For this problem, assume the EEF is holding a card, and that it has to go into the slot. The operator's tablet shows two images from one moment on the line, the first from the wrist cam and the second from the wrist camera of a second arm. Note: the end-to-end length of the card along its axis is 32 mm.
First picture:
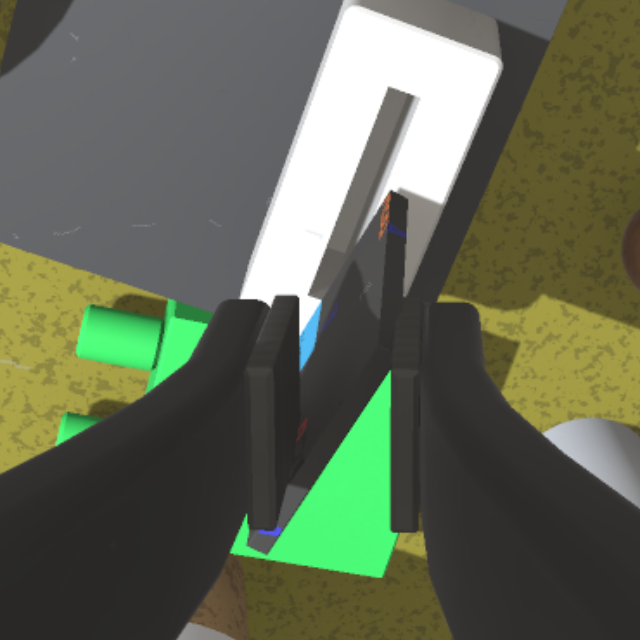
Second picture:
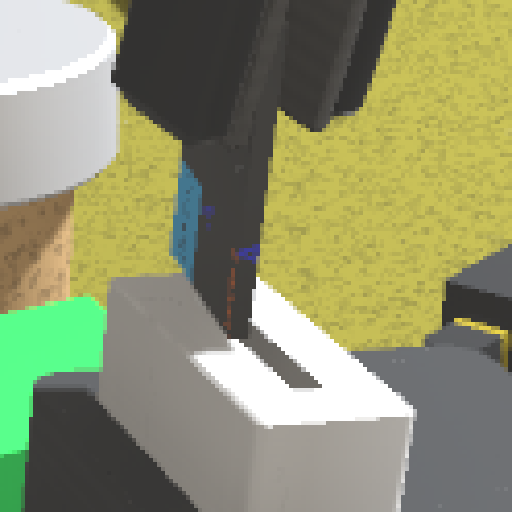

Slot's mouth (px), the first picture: (362, 200)
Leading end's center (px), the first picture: (343, 282)
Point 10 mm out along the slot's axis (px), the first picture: (356, 242)
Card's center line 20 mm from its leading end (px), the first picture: (330, 381)
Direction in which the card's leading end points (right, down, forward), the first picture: [0.02, -0.45, 0.90]
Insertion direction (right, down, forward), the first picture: [0.02, -0.45, 0.90]
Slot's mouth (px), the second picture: (254, 339)
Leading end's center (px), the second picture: (207, 295)
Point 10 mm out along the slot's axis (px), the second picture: (266, 245)
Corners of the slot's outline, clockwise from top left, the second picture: (188, 295), (218, 293), (326, 388), (293, 390)
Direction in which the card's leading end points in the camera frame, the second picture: [-0.05, 0.90, 0.44]
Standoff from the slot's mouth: 1.3 mm
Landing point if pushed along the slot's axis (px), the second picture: (206, 307)
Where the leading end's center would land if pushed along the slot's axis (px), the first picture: (344, 277)
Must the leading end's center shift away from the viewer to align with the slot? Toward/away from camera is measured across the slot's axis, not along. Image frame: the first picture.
No
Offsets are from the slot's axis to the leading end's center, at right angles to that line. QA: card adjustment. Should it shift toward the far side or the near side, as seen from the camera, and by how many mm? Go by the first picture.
Near side, 9.2 mm
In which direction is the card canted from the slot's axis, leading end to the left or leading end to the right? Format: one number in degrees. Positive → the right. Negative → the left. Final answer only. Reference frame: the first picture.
0
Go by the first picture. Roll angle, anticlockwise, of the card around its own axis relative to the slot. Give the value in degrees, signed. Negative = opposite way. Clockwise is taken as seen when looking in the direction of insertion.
-9
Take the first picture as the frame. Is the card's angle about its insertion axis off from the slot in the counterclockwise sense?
No.
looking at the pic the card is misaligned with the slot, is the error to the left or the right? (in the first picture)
to the left
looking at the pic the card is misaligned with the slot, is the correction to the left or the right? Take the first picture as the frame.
to the right
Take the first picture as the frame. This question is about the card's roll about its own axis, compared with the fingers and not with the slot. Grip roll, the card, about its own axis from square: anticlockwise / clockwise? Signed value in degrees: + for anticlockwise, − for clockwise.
-30
